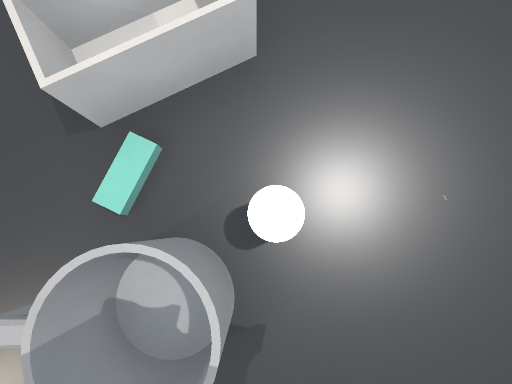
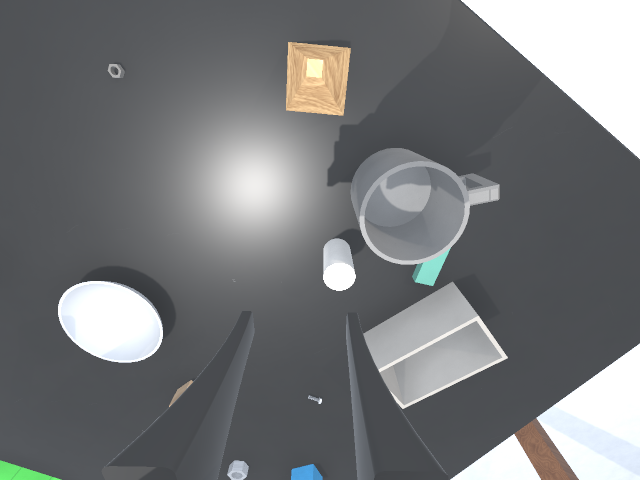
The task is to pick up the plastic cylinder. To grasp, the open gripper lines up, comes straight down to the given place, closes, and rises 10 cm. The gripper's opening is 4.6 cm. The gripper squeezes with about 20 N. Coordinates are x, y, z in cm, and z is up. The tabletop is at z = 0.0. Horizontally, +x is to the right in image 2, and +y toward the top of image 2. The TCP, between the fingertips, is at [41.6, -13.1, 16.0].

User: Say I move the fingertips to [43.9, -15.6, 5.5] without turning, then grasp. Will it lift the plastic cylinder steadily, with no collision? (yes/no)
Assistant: no

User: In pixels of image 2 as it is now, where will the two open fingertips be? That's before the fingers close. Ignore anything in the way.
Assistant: [309, 265] and [363, 265]

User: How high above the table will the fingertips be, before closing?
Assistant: 5.5 cm

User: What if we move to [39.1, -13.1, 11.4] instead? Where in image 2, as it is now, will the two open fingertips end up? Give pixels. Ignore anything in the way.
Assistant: [230, 274] and [302, 275]

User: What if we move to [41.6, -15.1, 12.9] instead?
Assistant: [267, 315] and [341, 316]

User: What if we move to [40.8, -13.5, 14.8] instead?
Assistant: [245, 313] and [331, 315]

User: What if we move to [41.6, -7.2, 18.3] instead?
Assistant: [223, 228] and [357, 230]
